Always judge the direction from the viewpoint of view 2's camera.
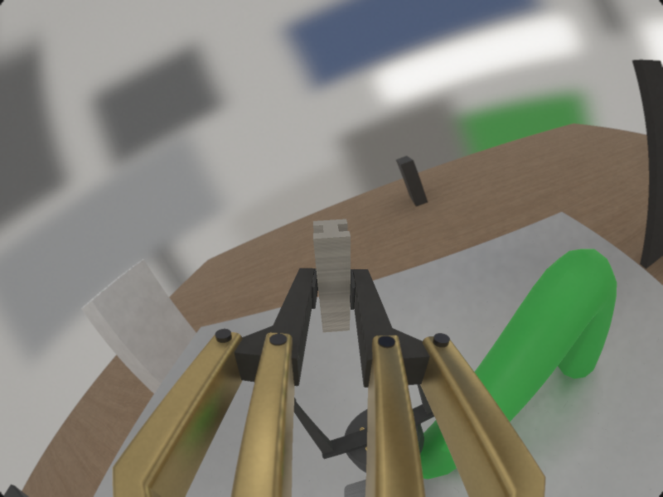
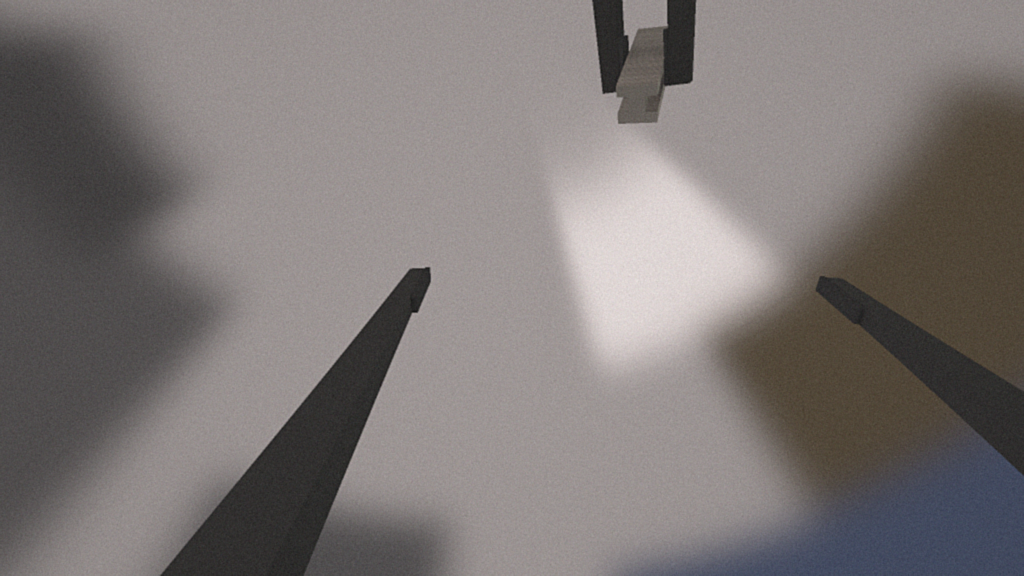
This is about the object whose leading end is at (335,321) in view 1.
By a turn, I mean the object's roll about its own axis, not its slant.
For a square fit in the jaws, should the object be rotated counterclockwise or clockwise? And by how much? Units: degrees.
Counterclockwise, 5°

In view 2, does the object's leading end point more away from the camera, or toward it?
Toward
